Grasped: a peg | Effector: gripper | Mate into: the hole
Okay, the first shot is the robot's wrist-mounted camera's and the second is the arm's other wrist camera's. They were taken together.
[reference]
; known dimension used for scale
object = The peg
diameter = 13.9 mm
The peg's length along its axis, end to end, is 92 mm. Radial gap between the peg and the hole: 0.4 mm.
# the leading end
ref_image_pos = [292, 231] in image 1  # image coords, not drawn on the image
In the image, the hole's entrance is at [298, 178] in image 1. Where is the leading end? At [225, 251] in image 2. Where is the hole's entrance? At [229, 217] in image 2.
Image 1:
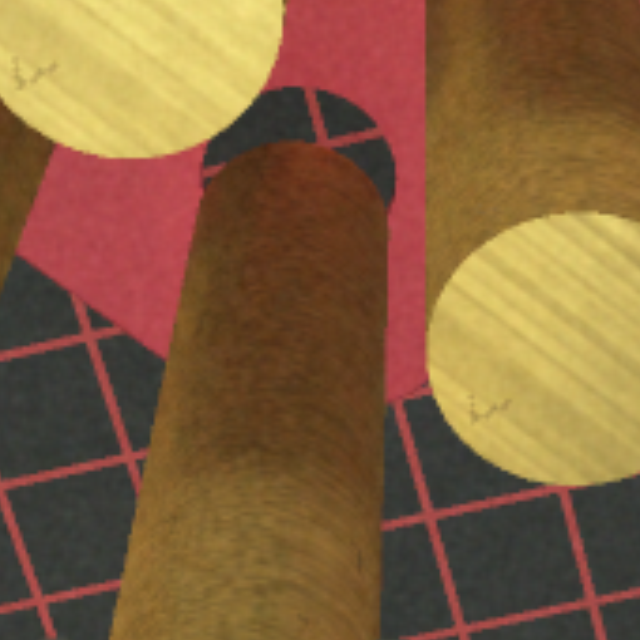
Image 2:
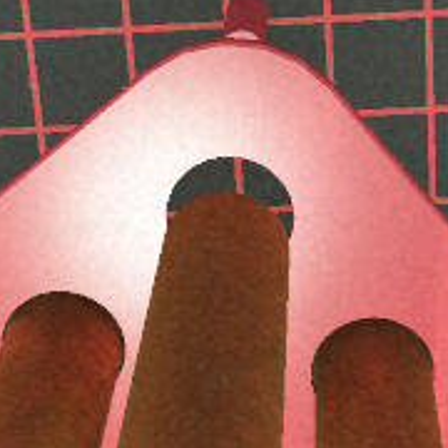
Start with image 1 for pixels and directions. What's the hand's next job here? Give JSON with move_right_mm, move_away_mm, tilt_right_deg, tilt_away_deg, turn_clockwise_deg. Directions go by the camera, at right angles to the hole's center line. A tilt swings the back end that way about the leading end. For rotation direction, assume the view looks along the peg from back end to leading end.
{"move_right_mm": 0.0, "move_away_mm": 0.0, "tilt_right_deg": 0, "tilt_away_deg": 0, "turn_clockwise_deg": 0}
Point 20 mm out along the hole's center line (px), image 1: [285, 286]
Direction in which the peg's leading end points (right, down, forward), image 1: [0.00, -0.40, 0.92]
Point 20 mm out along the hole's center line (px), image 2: [221, 288]
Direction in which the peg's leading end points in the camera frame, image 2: [0.02, -0.40, 0.92]
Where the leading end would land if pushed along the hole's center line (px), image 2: [230, 217]
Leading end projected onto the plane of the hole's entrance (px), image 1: [298, 179]
